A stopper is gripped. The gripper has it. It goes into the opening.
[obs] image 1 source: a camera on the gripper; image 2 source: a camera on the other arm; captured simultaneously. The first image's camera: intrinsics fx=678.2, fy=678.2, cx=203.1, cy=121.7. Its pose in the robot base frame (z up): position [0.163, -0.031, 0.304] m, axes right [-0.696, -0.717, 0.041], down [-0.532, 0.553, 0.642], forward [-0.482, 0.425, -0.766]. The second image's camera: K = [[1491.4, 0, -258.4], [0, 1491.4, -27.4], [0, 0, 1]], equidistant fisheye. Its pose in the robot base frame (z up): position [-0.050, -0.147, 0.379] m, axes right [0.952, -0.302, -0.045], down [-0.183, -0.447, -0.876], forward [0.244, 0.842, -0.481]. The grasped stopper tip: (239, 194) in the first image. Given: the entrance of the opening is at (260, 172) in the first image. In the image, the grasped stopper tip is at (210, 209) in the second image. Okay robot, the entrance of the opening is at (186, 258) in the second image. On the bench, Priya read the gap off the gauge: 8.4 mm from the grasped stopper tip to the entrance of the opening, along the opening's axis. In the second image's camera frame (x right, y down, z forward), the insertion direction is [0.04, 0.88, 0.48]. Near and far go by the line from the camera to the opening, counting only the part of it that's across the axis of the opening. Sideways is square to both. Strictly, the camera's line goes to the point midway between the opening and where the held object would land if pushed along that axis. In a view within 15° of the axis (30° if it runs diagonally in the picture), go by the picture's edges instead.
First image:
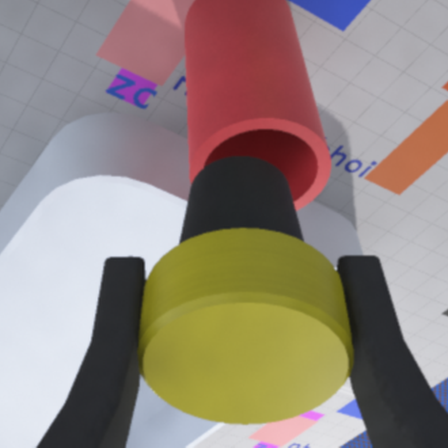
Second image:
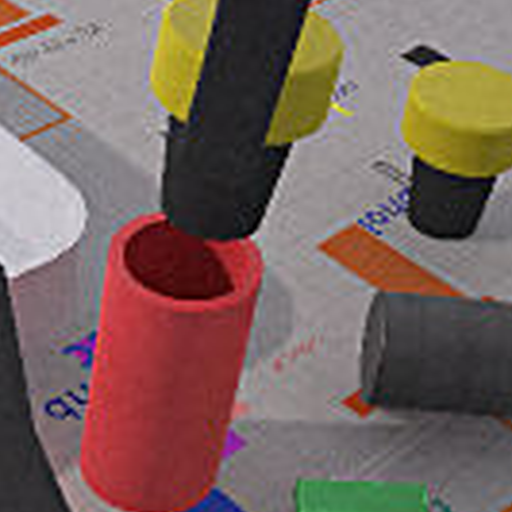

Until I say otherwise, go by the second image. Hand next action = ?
Swing the stopper's back end 4 deg to the left and 3 deg toward the viewer, pivoting on its tip. Shift the stopper 3.0 mm to the left and 4.7 mm toward the viewer. Then push it straight in.
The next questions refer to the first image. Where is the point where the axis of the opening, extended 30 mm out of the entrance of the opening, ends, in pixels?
(278, 294)
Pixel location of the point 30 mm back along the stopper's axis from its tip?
(243, 323)
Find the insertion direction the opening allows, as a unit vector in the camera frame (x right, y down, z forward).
[-0.04, -0.64, 0.77]
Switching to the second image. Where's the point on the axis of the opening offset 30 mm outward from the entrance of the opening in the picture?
(207, 124)
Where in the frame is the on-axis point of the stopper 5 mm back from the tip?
(216, 187)
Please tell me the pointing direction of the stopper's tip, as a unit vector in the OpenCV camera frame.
[-0.04, 0.89, 0.46]
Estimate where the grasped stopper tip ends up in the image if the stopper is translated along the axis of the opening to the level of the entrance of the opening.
(204, 245)
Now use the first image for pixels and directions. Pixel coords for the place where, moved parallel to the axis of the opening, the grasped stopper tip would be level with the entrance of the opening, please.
(236, 164)
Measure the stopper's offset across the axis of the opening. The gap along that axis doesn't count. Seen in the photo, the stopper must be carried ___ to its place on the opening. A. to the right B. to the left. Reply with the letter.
A
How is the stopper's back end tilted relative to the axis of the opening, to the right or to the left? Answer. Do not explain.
Left
